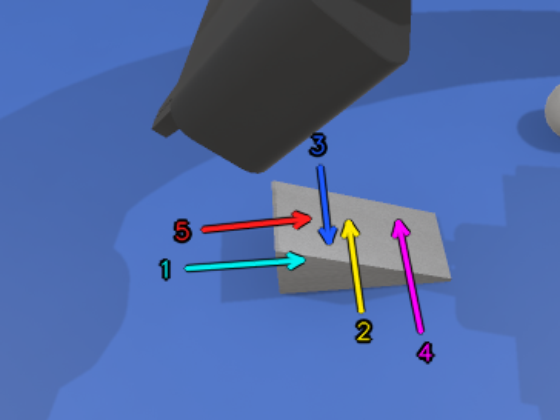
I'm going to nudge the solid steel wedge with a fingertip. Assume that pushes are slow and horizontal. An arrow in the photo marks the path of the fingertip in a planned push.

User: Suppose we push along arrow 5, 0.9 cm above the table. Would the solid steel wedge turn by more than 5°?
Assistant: Yes.
